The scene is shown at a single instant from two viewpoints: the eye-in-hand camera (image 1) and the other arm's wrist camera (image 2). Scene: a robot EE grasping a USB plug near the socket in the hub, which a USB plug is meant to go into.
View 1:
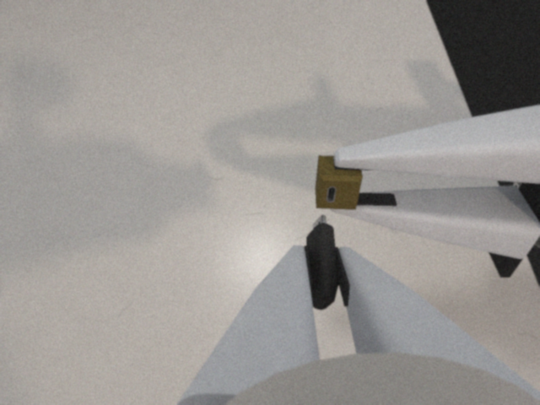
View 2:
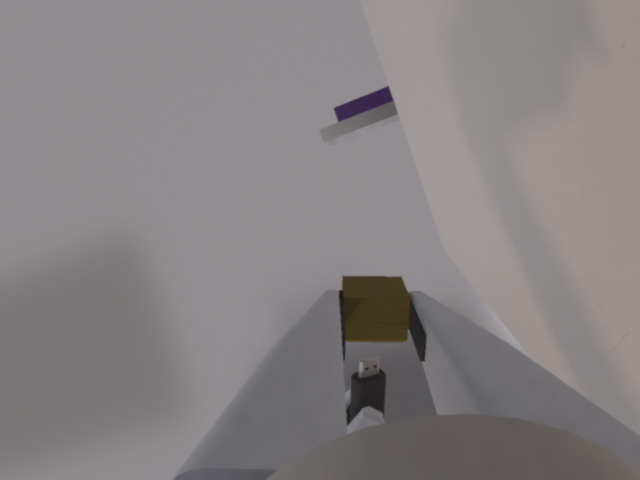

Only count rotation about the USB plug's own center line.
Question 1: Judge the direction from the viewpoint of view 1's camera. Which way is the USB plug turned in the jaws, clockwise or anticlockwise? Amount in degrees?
28° clockwise
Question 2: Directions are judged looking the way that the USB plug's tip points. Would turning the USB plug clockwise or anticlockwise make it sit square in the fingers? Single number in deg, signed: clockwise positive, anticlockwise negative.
-28
